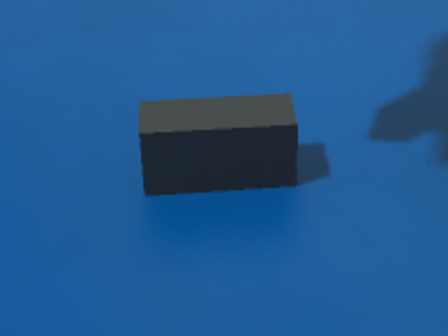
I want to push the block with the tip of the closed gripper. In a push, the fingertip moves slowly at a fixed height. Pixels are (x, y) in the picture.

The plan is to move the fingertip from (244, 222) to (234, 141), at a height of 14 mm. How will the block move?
It slides, and turns counterclockwise by about 35° (seen from above).
